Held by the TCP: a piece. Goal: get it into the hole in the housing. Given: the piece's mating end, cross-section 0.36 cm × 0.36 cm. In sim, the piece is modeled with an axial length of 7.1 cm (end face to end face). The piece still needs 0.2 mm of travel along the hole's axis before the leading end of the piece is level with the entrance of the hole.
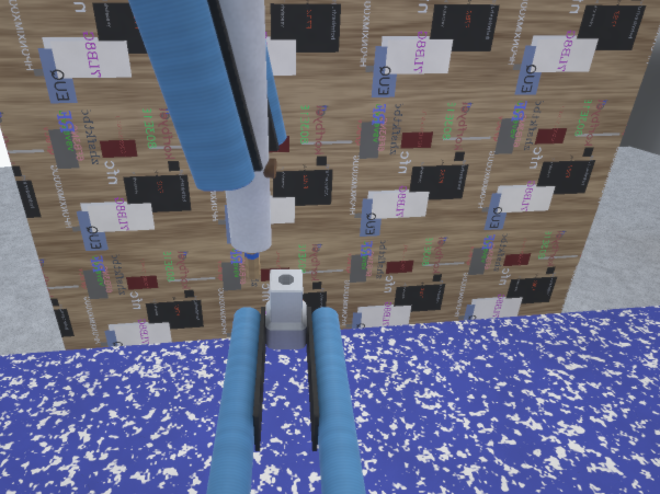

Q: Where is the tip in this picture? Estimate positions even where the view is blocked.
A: (253, 274)
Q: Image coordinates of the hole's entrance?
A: (286, 279)
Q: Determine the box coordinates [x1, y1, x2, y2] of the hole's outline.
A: [278, 274, 293, 284]
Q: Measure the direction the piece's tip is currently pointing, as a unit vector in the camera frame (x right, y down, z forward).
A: [0.00, 0.72, 0.69]
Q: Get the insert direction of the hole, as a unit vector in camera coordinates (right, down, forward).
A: [0.00, 0.75, 0.66]
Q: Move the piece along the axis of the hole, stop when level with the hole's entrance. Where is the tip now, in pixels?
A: (253, 275)
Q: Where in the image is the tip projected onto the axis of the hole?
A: (286, 278)
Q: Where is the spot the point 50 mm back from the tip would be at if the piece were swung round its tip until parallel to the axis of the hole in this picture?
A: (241, 87)
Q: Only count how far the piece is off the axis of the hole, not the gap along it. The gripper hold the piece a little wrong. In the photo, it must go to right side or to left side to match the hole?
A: Right side
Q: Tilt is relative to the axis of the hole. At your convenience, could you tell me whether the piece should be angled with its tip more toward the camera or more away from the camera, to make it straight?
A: Toward
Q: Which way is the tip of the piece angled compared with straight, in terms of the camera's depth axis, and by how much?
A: Away from the camera, 2°
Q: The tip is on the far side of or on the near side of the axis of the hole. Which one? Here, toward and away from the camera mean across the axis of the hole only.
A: Far side
